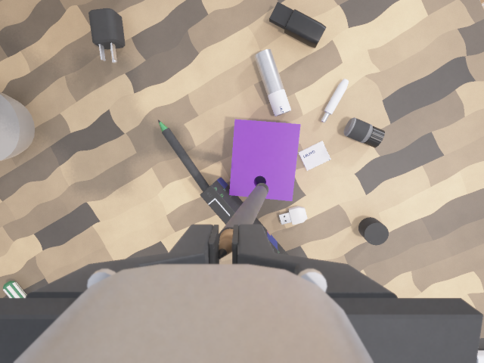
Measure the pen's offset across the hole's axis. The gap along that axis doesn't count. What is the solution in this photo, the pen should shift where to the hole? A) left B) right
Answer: A
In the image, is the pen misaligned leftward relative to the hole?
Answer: No
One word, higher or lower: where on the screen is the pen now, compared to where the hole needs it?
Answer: higher
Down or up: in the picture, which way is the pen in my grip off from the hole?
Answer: up
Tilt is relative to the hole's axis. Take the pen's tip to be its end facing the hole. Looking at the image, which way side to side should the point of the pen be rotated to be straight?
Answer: Left
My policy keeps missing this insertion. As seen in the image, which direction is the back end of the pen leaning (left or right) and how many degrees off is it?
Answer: Left, 5 degrees
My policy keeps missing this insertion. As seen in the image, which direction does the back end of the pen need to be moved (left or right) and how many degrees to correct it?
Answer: Right, 5 degrees
